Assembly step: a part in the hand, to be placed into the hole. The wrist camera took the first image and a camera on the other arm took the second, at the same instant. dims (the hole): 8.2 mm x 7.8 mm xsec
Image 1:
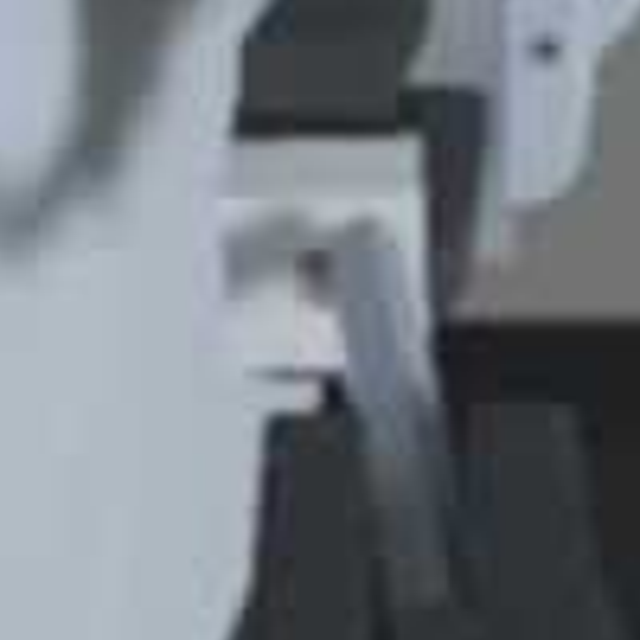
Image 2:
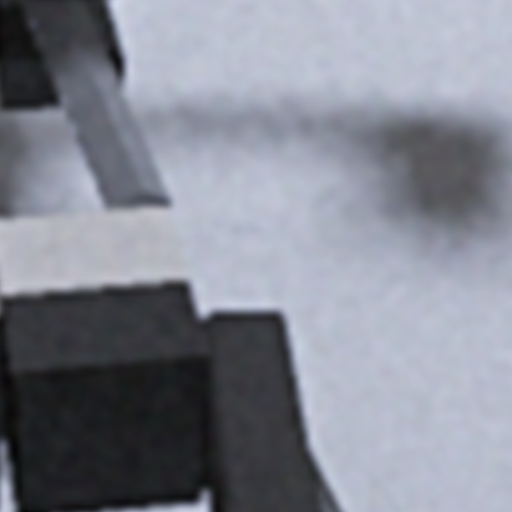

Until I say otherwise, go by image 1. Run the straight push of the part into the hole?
Not yet. Swing the part's tail end 8° left and 8° towards the camera, pivoting on its tip. Roll it 3° clockwise, as seen from its tail end. Move the part 3.5 mm left and 8.1 mm away from the camera. Then slide it straight in.
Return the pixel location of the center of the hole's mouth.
[323, 282]
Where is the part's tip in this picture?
[359, 245]
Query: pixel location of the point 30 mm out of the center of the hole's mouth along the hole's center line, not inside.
[315, 457]
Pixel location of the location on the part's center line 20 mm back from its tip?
[387, 382]
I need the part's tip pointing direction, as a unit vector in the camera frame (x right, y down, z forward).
[-0.14, -0.44, 0.89]
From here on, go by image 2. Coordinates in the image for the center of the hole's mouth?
[79, 286]
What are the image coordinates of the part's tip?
[139, 215]
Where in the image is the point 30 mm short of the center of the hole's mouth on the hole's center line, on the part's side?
[48, 131]
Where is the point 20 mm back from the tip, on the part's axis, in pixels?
[91, 102]
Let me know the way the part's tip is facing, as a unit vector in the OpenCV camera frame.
[0.27, 0.53, -0.80]
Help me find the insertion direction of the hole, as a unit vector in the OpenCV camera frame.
[0.14, 0.43, -0.89]
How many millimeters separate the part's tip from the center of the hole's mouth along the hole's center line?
6.6 mm
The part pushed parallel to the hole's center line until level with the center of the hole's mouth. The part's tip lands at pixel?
[149, 252]
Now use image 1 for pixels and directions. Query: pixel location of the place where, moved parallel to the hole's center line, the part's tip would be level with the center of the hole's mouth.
[360, 212]
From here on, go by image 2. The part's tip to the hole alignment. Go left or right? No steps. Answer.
left
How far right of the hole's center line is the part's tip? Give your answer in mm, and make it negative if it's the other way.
8.5
